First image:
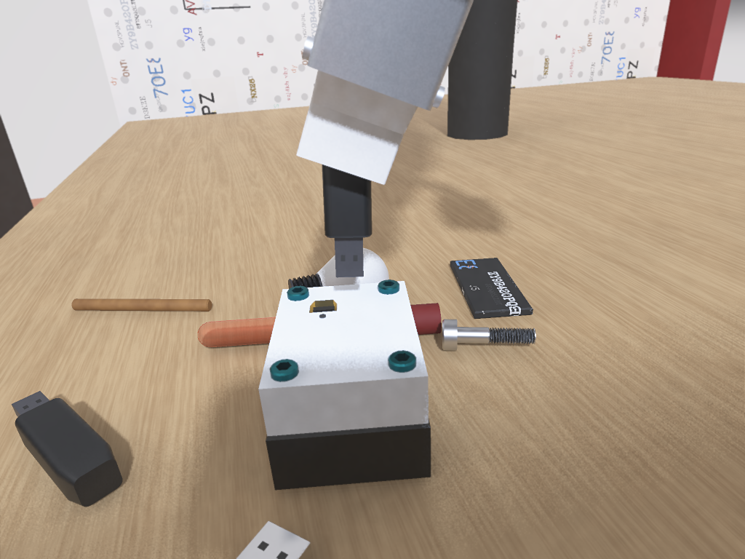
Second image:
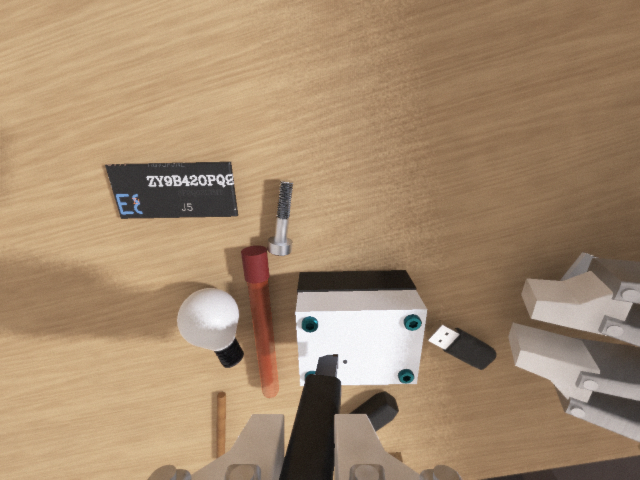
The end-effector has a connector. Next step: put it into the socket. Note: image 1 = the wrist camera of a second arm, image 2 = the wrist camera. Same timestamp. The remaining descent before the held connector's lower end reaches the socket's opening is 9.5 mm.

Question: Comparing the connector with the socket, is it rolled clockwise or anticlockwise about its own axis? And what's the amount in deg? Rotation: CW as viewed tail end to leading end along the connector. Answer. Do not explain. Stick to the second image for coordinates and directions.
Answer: clockwise, 1 degree
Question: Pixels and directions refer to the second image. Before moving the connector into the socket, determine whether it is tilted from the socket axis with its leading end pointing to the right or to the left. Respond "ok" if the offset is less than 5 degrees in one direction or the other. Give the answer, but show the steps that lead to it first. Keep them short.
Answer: Leading end at (328, 363)
30 mm back along its center line: (314, 440)
If it were straight, that would be at (331, 445)
The difference has a component of 16.6 px to the left
At about 3.49 px/mm, that's 16.6 / 3.49 = 4.8 mm
Its tail end leans asin(4.8 / 30) = 9° that way, so its leading end points to the right
Answer: right
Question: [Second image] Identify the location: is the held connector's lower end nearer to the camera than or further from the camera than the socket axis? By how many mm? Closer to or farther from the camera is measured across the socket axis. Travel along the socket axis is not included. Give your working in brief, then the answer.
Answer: The second image: leading end at (328, 363), socket at (329, 361)
The first image: leading end at (350, 274), socket at (323, 305)
Let g be the gap along the axis, d the offset away from the second image's camera, and s the offset to the right in the second image
s ≈ -0.7 mm
In the second image it looks 0.6 mm out along the axis: 0.71 g + 0.7 d = 0.6
In the first image it looks 8.7 mm across the axis (right is positive): -1.0 d - 0.07 s = 8.7
Solving: g = 9.4 mm, d = -8.7 mm
Answer: nearer, 8.7 mm
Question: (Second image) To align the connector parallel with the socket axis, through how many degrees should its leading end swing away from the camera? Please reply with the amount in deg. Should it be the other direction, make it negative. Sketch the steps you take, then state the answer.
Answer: If it were straight, the connector would be seen about 46° from end-on
It's seen about 44° from end-on
Its tail end leans 46 - 44 = 2° nearer to the camera, so its leading end points further from the camera
Answer: -2
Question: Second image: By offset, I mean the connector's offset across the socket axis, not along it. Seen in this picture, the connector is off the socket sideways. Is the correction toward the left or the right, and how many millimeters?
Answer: Toward the right, 0.7 mm
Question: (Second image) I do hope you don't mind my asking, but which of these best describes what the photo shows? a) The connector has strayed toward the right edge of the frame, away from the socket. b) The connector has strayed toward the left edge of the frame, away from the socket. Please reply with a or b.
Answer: b
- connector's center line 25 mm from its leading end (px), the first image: (347, 188)
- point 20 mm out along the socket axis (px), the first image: (316, 243)
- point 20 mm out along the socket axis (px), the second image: (331, 404)
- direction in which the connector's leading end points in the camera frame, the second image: [0.16, -0.33, 0.93]
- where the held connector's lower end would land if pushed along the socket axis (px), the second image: (327, 345)
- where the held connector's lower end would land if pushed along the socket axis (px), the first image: (352, 302)
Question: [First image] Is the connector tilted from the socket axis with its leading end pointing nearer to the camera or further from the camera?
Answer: nearer
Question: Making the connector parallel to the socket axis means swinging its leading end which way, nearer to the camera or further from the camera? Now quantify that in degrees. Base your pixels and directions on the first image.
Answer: further, 9 degrees
